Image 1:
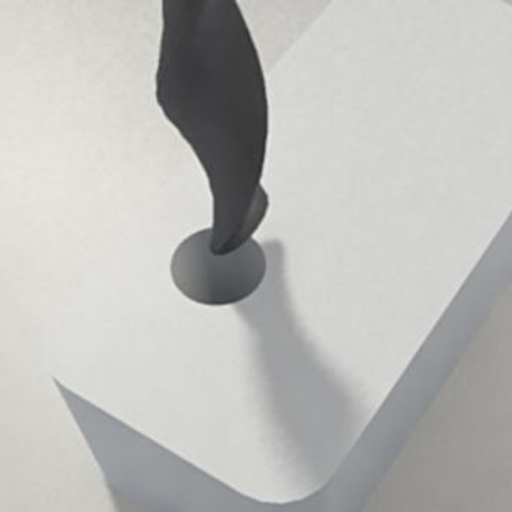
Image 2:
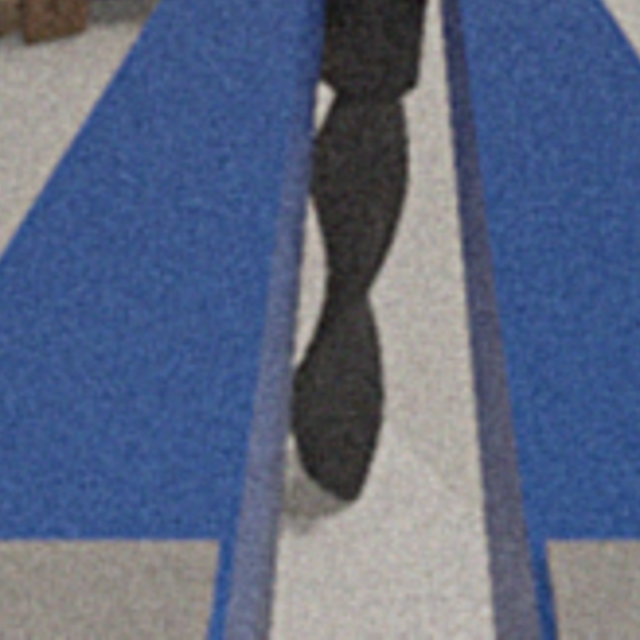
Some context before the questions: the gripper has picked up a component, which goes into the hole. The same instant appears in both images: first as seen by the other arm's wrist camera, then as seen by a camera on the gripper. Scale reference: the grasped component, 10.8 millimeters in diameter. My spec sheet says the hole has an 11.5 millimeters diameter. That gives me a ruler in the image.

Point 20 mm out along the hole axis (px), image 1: (200, 149)
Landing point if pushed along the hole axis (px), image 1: (241, 244)
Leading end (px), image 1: (239, 222)

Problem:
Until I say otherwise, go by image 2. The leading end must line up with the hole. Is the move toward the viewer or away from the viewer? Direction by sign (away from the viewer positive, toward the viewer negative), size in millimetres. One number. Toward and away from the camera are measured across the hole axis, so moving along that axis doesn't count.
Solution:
3.7

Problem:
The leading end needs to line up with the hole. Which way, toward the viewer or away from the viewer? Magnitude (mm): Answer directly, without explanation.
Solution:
Away, 3.7 mm
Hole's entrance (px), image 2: (312, 480)
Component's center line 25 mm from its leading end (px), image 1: (202, 49)
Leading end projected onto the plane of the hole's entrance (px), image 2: (326, 505)
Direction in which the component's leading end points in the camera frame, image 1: [0.06, 0.45, 0.89]
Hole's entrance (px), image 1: (218, 265)

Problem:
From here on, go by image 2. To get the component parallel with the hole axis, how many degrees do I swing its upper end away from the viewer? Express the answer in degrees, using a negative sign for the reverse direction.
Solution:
-3
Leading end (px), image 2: (328, 471)
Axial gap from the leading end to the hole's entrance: 4.4 mm
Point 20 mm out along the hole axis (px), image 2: (319, 322)
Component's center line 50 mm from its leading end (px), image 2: (371, 35)

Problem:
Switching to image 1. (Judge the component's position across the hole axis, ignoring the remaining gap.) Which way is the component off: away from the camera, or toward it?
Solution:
away

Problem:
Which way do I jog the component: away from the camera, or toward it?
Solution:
toward

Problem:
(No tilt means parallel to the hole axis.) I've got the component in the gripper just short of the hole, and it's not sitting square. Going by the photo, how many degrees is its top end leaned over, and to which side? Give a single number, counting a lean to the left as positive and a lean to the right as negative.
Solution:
4°

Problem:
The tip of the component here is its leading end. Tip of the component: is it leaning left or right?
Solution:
Right.

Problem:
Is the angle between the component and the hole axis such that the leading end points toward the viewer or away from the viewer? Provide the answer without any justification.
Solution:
Toward

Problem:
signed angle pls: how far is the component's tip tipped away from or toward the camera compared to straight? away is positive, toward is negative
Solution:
-2°

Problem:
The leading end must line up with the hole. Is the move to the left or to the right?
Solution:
Left
